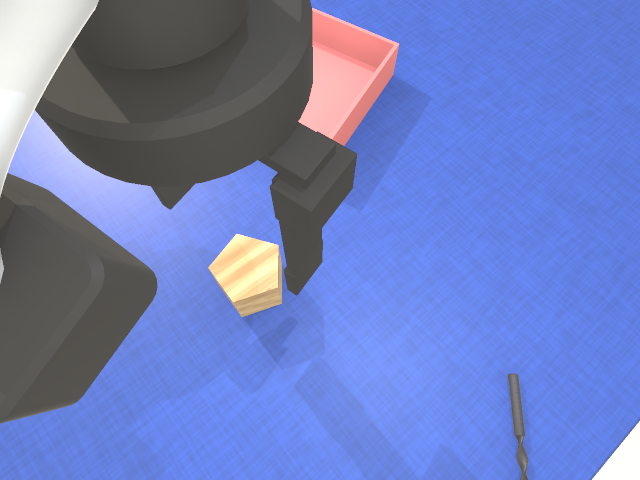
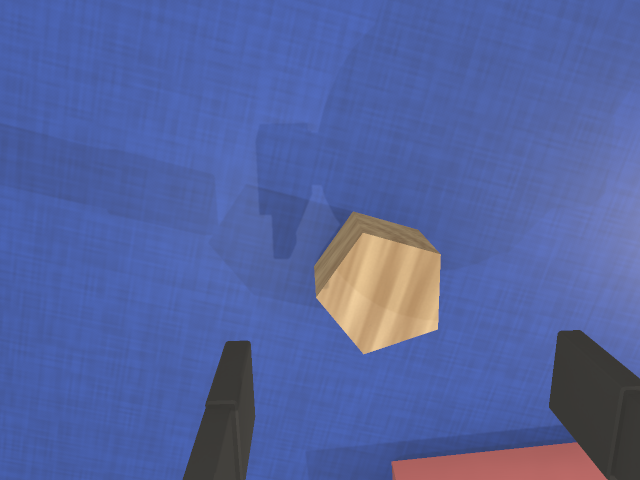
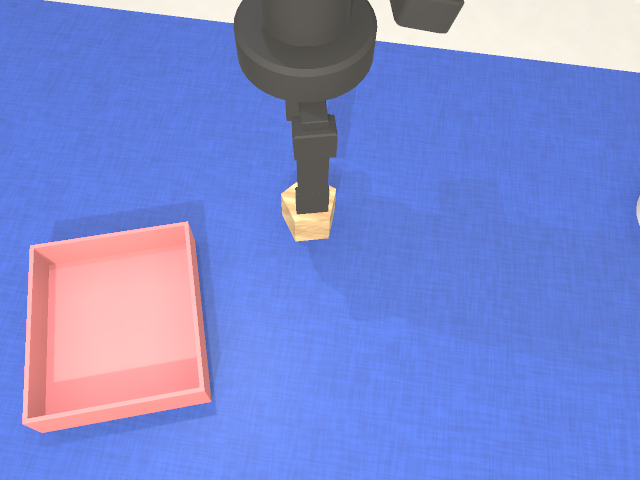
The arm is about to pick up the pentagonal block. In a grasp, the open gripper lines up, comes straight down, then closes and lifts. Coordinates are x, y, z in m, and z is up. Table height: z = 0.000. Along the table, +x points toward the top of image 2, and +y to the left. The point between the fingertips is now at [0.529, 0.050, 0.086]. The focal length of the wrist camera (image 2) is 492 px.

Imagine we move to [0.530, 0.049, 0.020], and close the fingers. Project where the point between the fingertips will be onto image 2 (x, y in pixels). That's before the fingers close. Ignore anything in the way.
[373, 284]

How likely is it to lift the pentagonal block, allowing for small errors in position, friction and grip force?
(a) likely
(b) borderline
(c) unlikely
a

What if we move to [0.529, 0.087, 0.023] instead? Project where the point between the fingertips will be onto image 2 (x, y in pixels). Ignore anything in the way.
[276, 290]

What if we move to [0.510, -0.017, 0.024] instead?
[537, 332]

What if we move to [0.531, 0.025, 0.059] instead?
[468, 321]

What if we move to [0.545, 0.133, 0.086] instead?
[76, 324]

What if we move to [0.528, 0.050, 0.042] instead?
[379, 311]

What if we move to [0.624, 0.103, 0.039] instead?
[210, 13]
